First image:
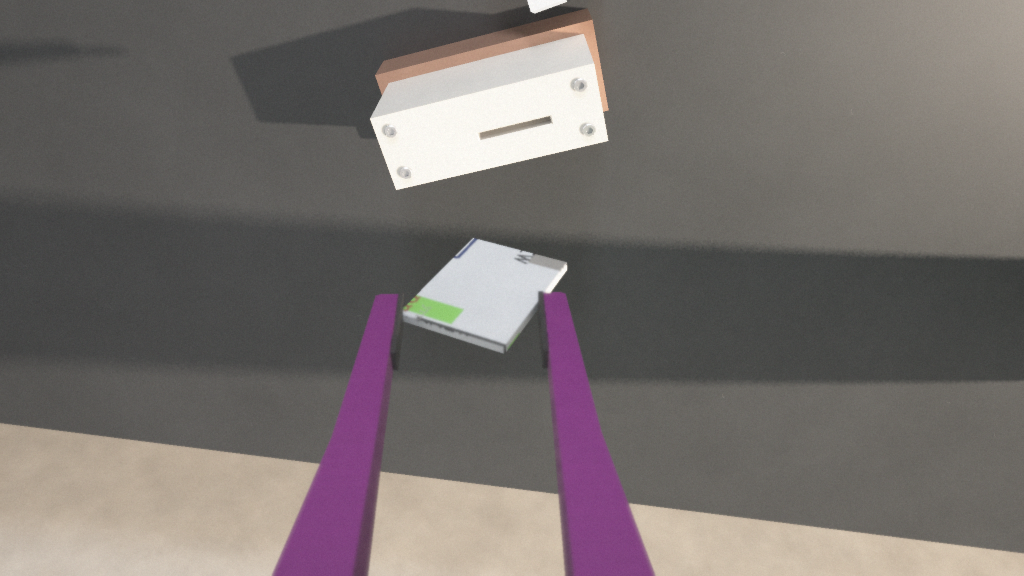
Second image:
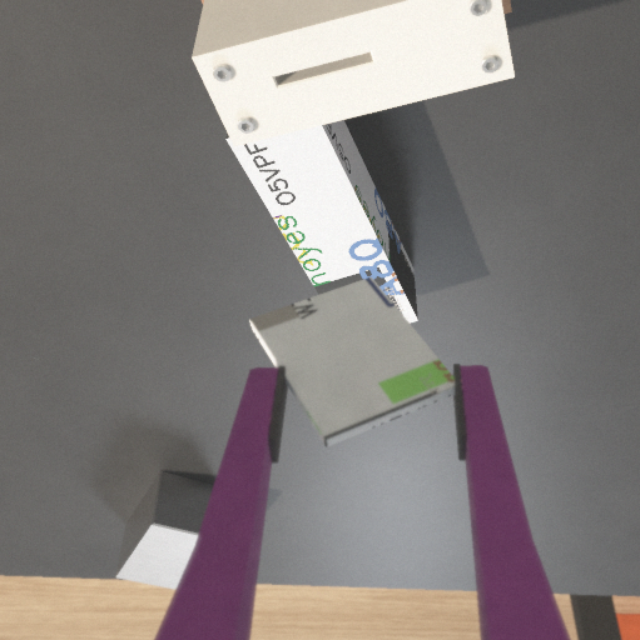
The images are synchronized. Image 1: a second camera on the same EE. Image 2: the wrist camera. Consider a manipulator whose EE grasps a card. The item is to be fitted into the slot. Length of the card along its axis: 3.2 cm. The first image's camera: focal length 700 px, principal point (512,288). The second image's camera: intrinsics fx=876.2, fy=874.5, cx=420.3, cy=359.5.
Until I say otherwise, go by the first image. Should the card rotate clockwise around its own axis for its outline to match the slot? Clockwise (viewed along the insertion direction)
No
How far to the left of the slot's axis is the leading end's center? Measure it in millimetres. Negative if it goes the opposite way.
-1.1
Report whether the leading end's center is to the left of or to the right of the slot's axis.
Right
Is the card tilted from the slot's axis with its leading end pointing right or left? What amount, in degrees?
26° right
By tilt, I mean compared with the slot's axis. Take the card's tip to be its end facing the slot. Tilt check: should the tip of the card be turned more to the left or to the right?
left
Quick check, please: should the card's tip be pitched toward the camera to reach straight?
No
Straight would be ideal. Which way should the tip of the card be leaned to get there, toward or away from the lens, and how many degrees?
Away from the lens, 3°
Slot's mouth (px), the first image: (514,128)
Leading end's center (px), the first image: (519,253)
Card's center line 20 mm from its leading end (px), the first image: (478,300)
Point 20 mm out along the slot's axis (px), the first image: (514,151)
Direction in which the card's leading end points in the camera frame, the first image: [0.44, -0.53, 0.73]
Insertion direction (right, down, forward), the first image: [0.00, -0.54, 0.84]
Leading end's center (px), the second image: (312,301)
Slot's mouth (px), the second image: (323,70)
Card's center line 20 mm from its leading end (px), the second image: (361,368)
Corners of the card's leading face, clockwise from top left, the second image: (249,318), (370,276), (371,284), (250,327)
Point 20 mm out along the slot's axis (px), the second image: (322,115)
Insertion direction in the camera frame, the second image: [-0.06, -0.74, 0.67]
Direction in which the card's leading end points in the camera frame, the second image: [-0.49, -0.61, 0.62]
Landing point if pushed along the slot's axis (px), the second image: (319,68)
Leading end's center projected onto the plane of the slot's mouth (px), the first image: (518,130)
